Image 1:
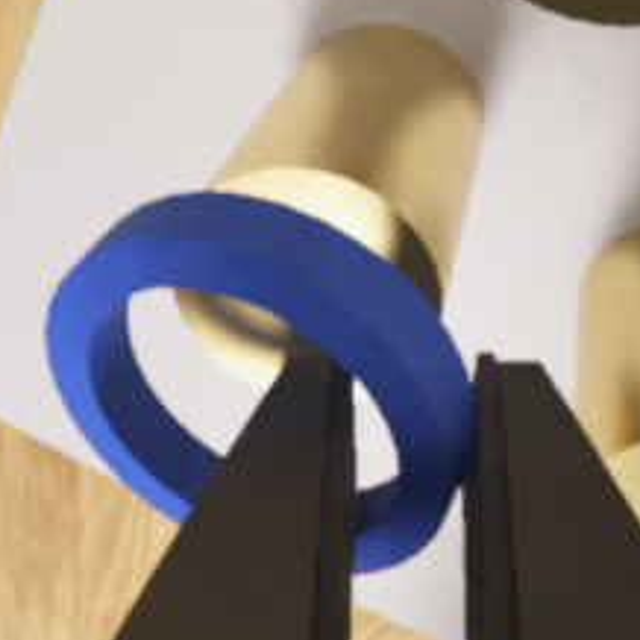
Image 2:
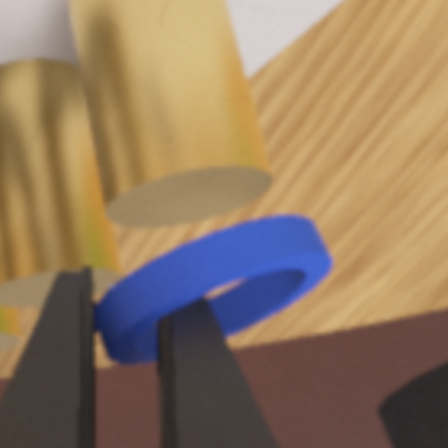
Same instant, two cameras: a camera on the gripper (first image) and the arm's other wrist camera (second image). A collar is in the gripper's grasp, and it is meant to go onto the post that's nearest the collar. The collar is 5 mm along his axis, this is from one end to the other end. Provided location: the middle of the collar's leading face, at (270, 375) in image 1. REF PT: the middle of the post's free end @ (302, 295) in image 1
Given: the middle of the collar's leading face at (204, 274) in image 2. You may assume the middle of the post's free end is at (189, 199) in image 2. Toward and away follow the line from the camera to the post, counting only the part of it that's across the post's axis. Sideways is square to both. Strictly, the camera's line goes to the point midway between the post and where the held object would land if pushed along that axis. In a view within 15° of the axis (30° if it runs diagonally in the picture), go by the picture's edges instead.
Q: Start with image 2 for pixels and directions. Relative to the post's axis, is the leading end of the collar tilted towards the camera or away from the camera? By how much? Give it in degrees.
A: 3° away
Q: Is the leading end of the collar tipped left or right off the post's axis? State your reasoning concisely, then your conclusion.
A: Leading end at (204, 274)
10 mm back along its center line: (238, 350)
If it were straight, that would be at (222, 356)
The difference has a component of 17.0 px right
At about 8.92 px/mm, that's 17.0 / 8.92 = 1.9 mm
Its back end leans asin(1.9 / 10) = 11° that way, so its leading end points left
So: left
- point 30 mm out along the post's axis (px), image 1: (160, 634)
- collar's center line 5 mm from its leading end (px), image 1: (235, 428)
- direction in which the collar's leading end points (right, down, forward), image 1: [0.37, -0.74, 0.57]
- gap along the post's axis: 9.4 mm
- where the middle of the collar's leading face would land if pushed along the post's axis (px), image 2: (188, 199)
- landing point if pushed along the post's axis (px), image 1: (305, 295)
